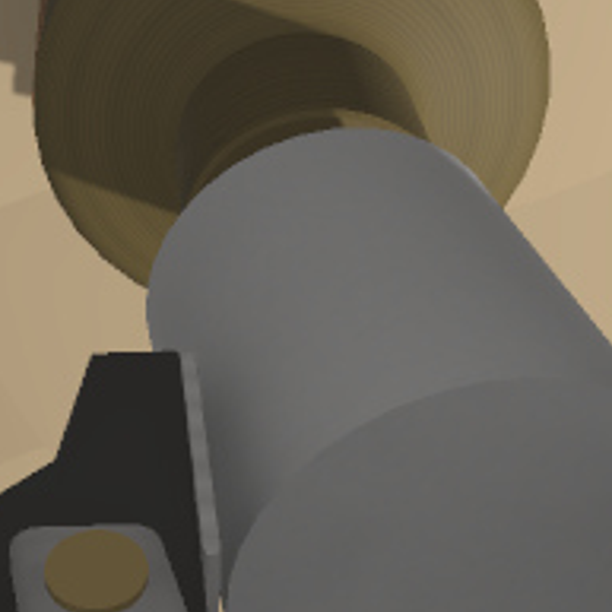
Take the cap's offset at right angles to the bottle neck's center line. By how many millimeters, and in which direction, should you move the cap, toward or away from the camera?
2 mm away from the camera
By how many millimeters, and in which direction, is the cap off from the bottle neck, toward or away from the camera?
2 mm toward the camera
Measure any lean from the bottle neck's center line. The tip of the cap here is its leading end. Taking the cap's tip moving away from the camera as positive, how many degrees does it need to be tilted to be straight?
2°
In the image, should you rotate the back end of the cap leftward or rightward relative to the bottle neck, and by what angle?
Leftward, 8°
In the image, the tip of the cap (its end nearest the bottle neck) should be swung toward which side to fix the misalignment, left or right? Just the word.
right
